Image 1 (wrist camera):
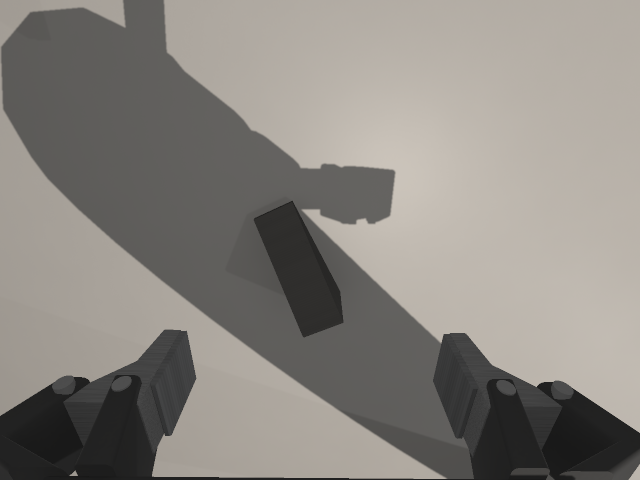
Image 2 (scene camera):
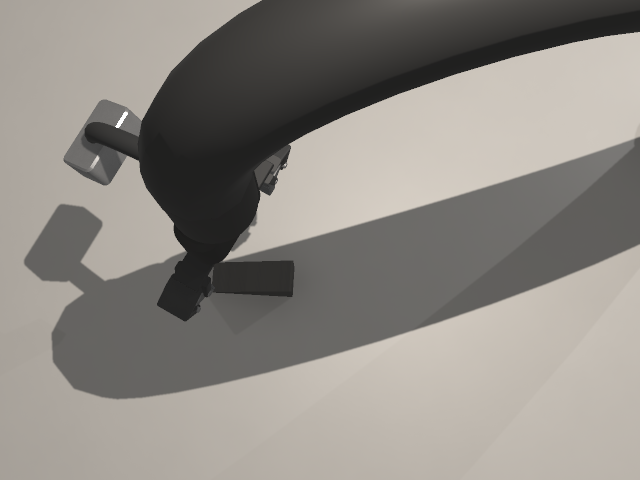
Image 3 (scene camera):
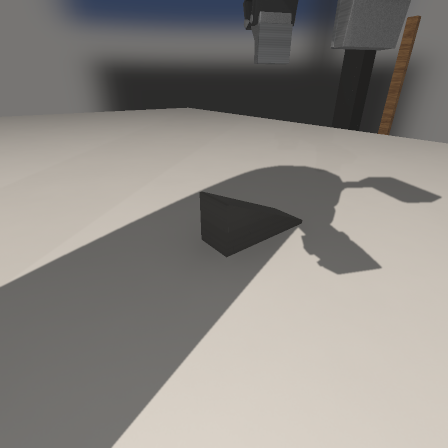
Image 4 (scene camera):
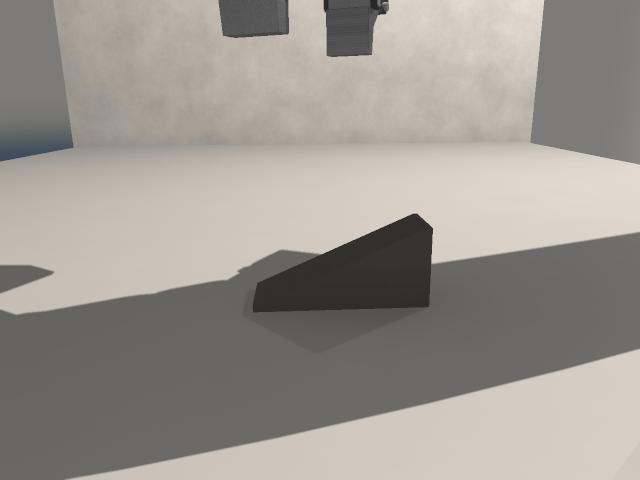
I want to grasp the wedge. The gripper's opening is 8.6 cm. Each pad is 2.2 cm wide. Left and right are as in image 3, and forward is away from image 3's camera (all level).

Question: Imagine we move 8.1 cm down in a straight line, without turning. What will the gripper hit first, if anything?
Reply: Nothing
